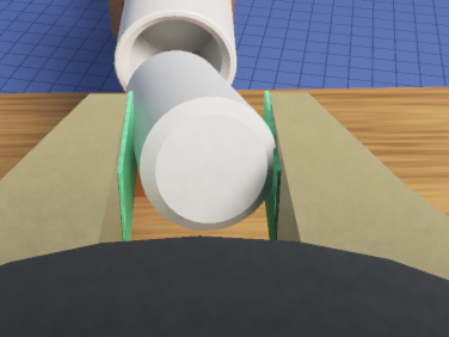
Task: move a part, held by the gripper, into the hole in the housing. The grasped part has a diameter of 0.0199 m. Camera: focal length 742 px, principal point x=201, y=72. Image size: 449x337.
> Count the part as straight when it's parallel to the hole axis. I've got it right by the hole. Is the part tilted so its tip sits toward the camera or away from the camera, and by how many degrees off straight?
Tip away from the camera, 21°

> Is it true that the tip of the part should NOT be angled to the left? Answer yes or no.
yes

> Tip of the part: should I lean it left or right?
Right.
